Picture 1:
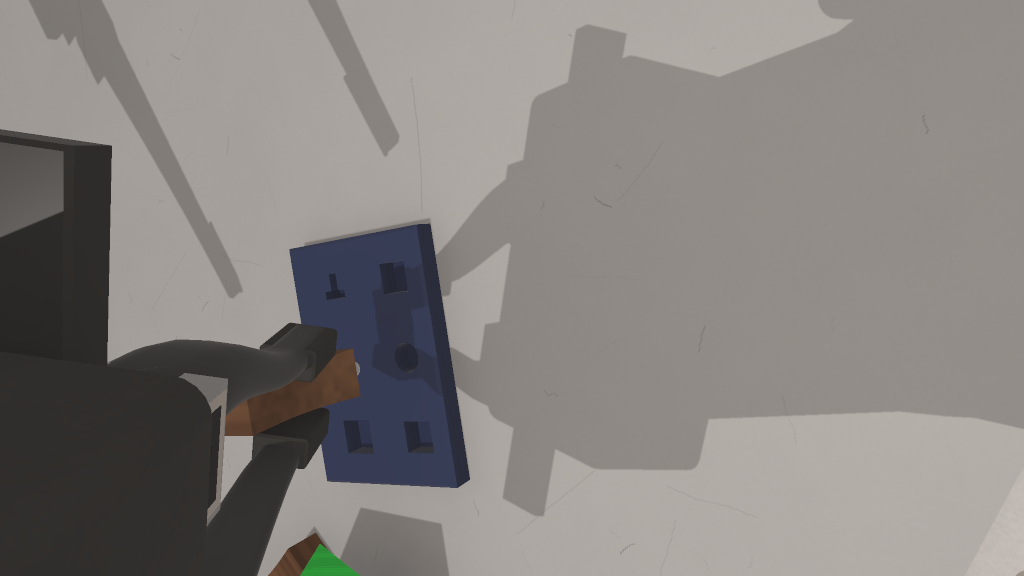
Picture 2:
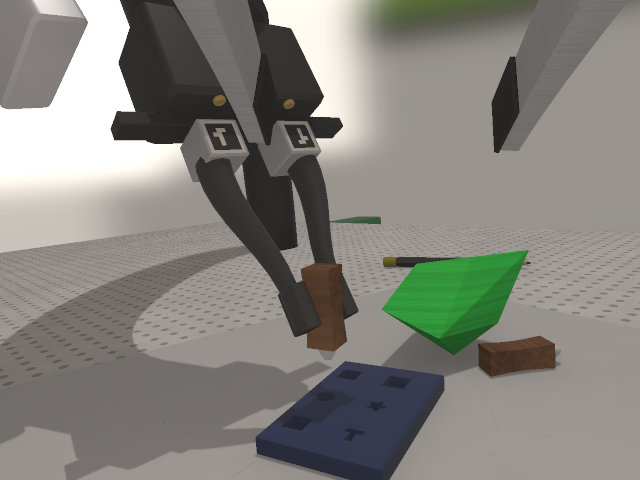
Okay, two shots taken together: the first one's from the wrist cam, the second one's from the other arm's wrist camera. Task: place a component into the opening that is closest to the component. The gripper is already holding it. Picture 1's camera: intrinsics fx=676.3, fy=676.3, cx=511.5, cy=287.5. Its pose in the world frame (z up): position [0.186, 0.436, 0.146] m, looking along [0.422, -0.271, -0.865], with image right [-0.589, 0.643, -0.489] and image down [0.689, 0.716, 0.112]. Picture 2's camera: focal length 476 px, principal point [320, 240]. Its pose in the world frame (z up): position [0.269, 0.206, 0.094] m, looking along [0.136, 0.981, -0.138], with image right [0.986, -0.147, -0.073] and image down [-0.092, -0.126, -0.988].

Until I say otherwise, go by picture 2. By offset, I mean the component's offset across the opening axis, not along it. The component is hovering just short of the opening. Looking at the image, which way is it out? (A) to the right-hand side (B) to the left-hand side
A
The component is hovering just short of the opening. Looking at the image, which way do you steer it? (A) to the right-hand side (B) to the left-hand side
B
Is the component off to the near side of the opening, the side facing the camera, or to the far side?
near
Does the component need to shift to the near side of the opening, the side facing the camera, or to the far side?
far
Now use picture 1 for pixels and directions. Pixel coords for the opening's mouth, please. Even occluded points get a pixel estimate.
[406, 357]
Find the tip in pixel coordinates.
[354, 368]
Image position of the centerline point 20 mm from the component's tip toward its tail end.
[292, 388]
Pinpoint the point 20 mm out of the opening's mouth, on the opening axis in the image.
[353, 374]
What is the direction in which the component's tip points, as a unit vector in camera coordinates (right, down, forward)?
[0.49, -0.11, 0.86]
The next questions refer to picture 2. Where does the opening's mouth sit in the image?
[326, 396]
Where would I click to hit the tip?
[328, 358]
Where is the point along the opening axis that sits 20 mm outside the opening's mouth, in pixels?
[322, 348]
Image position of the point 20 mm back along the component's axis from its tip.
[324, 308]
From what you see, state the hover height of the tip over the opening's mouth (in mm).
16 mm
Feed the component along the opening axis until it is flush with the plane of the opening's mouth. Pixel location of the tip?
[331, 398]
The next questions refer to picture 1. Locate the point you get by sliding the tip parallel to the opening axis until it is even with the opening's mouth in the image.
[397, 355]
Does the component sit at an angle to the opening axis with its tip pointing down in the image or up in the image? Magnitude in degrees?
0°
